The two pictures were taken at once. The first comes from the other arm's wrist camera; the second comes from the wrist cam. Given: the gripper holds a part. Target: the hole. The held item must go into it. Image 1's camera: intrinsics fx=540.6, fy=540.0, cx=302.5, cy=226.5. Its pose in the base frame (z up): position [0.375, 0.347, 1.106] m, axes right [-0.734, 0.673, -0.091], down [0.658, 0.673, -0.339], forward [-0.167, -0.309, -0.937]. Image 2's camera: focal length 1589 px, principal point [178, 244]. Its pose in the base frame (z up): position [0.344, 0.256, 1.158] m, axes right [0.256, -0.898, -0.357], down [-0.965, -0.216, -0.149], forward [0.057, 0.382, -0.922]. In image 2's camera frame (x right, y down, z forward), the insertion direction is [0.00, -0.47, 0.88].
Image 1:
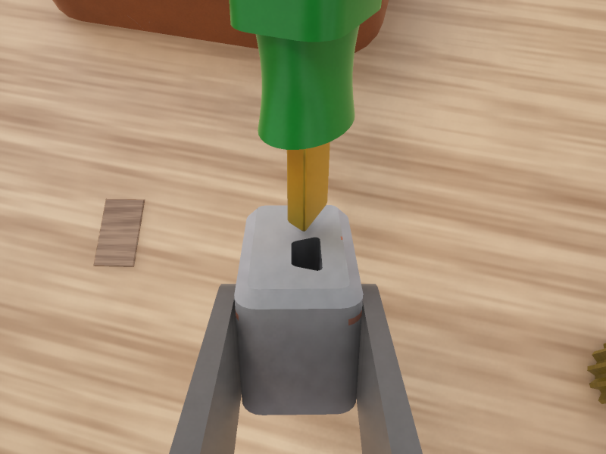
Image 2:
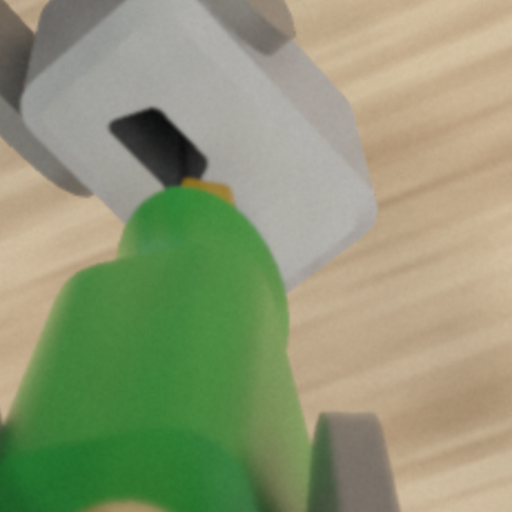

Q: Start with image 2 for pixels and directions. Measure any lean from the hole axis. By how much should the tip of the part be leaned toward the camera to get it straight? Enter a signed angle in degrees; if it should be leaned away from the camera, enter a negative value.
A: 6°
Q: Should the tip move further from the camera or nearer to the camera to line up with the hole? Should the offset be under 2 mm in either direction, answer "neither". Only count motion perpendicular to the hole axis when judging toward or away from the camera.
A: Nearer
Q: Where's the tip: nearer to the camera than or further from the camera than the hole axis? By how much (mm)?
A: 6.5 mm further
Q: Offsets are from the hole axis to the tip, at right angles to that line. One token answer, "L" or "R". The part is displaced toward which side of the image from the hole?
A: R
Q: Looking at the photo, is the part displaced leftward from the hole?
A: No
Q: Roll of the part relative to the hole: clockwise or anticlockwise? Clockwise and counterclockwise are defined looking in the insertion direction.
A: Clockwise
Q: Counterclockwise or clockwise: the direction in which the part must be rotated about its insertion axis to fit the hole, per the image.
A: counterclockwise
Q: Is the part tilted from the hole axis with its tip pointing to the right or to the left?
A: Right
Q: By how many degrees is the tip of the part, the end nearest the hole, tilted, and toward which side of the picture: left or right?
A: 6° to the right
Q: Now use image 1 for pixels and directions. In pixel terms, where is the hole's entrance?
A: [306, 253]
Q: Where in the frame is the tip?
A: [306, 214]
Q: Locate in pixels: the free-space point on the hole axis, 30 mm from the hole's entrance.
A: [306, 88]
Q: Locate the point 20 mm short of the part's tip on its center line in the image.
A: [307, 118]
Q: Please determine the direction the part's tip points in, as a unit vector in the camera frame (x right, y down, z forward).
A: [-0.01, 0.80, 0.60]
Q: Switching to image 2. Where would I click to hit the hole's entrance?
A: [163, 150]
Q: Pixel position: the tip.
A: [217, 222]
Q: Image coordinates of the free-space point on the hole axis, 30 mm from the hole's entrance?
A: [162, 297]
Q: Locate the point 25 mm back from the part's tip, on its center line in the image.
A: [197, 327]
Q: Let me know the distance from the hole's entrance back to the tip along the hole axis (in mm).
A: 3.7
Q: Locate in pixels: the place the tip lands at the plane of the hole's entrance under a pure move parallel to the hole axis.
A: [216, 206]
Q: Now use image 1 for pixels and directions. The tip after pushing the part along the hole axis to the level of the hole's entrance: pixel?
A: [306, 231]
